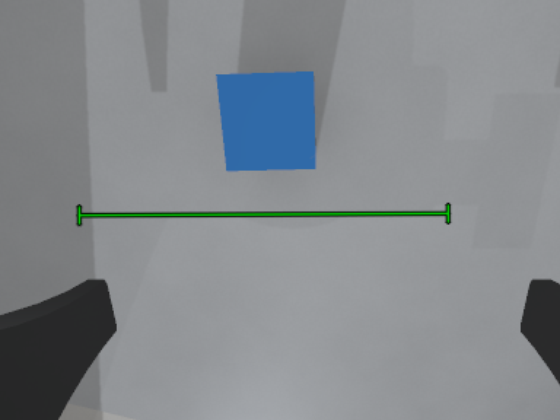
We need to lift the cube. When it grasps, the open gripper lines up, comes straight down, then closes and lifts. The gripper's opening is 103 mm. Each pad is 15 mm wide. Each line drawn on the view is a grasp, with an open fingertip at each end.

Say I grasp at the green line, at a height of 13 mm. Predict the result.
The fingers miss it, and close on air.
